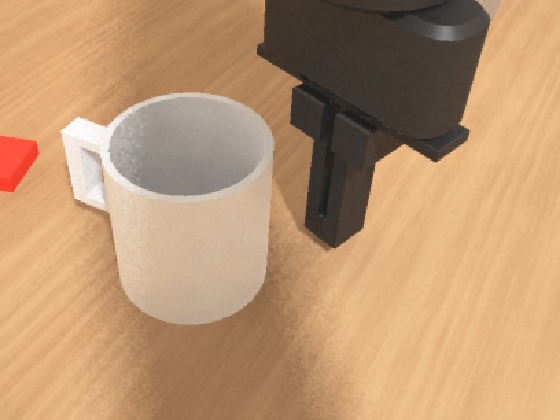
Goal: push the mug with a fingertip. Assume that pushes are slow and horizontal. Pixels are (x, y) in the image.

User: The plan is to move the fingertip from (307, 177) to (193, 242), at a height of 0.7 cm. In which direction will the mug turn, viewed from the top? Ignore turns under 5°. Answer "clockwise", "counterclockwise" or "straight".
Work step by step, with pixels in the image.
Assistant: In the image, it goes mostly left.
The center of mass is at (179, 212). Projected to the push's height, it's at (182, 248).
The push's line passes through the center of mass.
Pushing left, through the center of mass, slides it with almost no turn.
Answer: straight
